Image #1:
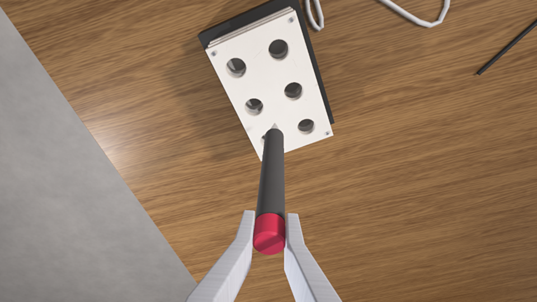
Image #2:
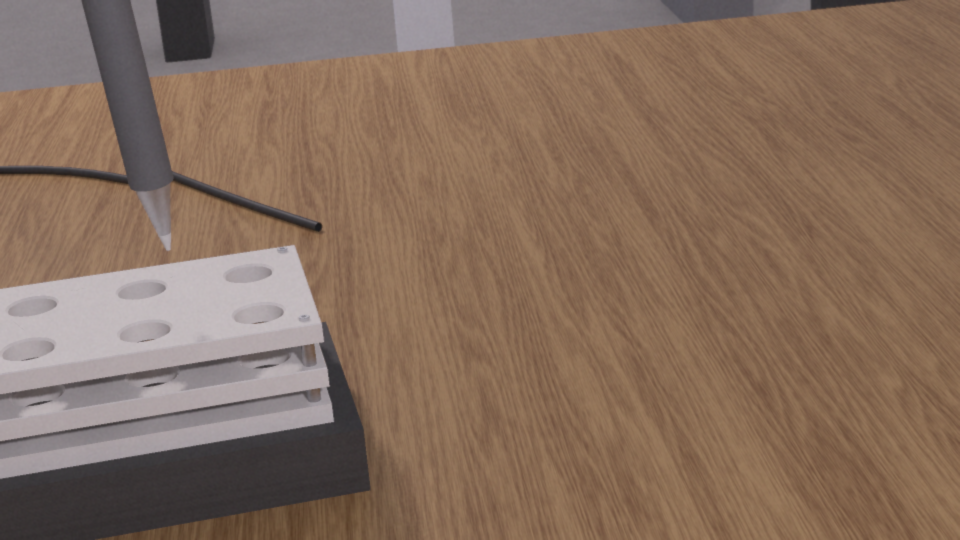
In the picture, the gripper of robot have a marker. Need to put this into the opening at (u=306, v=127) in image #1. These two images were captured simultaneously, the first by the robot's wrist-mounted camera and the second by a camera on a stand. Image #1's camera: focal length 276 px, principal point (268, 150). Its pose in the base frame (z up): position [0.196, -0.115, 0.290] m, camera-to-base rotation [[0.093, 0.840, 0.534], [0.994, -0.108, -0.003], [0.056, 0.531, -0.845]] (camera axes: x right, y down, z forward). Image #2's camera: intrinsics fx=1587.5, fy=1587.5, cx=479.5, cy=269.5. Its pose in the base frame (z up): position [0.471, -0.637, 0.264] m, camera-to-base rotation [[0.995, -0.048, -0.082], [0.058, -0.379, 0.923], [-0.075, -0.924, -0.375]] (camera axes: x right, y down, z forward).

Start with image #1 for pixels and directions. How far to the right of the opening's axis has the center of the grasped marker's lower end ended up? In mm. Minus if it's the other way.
-28
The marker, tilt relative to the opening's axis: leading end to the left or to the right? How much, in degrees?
5° right
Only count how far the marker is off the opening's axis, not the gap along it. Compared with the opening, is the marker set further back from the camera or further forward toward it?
Further forward
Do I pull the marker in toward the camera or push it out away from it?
Push it out away from the camera, 26 mm.
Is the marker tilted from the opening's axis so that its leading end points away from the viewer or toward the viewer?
Away
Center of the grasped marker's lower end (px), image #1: (274, 123)
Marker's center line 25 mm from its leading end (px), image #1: (274, 135)
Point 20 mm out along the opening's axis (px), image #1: (310, 136)
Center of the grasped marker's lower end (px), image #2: (168, 249)
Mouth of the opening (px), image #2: (248, 273)
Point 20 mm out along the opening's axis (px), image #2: (241, 224)
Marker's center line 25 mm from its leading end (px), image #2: (152, 187)
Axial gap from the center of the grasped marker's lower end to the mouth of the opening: 24 mm
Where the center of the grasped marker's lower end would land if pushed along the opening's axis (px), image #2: (178, 309)
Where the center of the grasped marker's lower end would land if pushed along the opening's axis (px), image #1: (273, 112)
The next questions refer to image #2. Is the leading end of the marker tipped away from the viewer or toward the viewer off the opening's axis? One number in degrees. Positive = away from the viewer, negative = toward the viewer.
+4
